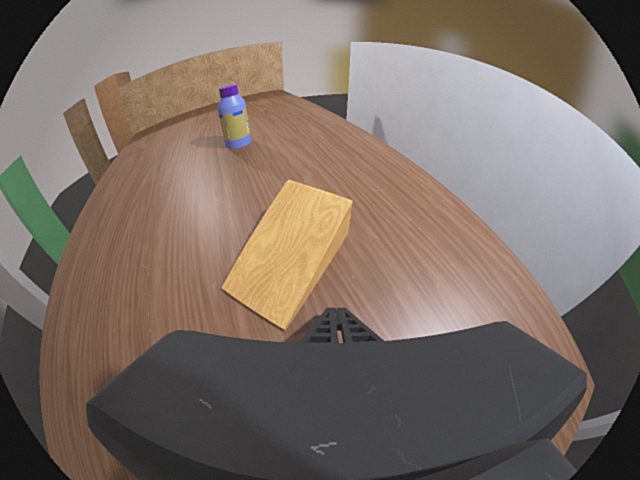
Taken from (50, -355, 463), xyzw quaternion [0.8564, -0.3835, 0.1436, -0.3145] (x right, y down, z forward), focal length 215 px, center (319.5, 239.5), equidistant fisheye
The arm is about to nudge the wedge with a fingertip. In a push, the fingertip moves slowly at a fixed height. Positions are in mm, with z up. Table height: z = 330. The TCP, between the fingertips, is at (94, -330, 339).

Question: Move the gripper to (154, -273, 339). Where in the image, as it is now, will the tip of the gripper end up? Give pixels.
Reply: (328, 216)

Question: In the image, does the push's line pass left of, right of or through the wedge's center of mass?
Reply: Right of it

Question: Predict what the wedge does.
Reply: It slides, and turns counterclockwise by about 20° (seen from above).
